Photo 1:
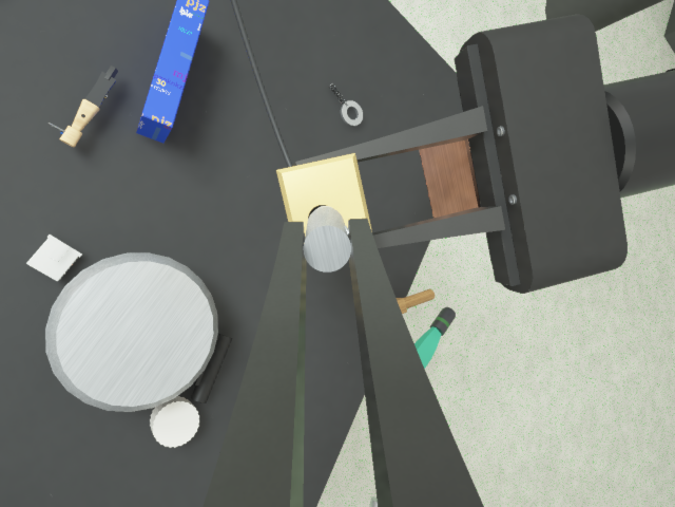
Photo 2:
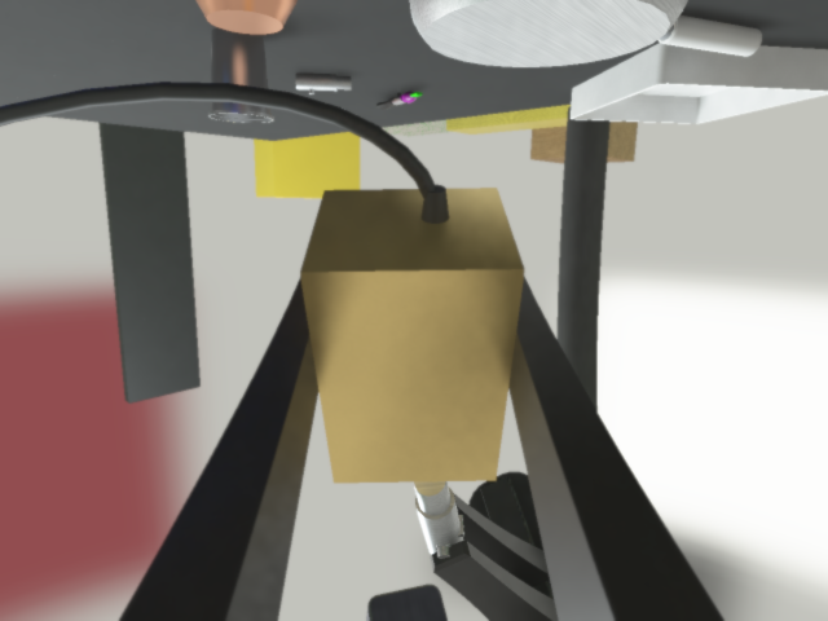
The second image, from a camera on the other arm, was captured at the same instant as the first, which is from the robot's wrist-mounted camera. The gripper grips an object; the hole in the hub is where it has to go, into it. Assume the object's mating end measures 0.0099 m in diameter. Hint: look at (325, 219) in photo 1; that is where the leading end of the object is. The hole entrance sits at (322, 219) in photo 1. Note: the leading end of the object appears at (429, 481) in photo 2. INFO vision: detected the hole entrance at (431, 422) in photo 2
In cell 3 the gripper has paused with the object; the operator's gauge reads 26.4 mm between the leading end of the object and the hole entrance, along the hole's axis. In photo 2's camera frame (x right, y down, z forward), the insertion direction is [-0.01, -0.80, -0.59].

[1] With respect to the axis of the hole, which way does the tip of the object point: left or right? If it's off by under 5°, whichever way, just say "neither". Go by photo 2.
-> left
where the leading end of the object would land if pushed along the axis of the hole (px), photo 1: (320, 218)
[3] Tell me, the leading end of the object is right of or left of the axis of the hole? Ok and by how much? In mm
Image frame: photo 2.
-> 0 mm
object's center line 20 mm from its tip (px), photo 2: (438, 513)
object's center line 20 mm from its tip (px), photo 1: (326, 230)
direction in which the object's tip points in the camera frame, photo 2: [-0.15, -0.73, -0.67]
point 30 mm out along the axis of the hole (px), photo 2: (430, 490)
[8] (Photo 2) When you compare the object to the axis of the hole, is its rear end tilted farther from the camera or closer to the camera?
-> farther
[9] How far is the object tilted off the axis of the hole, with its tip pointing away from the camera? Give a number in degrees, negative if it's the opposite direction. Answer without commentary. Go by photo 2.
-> -6.4
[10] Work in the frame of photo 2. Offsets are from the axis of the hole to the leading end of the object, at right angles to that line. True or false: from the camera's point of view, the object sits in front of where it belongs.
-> False
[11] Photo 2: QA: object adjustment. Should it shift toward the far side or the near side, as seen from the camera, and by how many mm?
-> Near side, 1 mm
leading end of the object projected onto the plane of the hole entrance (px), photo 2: (430, 420)
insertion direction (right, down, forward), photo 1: [-0.11, -0.09, 0.99]
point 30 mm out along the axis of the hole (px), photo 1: (328, 219)
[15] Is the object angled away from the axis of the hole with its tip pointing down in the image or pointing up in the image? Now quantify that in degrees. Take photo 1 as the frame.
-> 9.6° up
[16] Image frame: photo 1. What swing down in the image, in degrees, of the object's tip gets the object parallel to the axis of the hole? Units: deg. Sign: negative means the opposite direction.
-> 9.6
